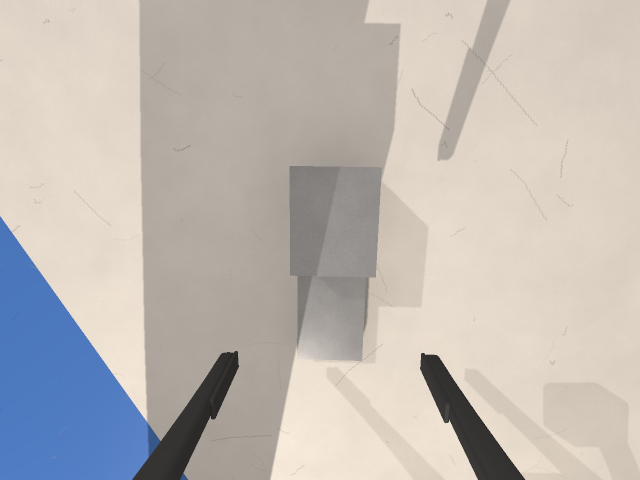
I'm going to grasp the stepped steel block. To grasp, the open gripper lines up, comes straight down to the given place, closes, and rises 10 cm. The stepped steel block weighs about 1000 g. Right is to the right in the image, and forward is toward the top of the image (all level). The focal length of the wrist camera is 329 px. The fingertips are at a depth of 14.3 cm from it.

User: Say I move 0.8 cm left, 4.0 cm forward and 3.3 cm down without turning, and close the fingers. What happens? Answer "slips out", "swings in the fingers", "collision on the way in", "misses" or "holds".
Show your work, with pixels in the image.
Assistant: Open fingertips: (236, 251) and (392, 252)
Their height above the table: 3.2 cm
Way in: clear.
The fingers overlap it by 1.8 cm from their tips.
Width at the pads: 3.9 cm
Once gripped, the pads press on it head-on.
Weight: about 1000 g
Center of mass: (332, 243), 0.2 cm horizontally from the middle of where it's gripped
The pads can hold that.
Answer: holds
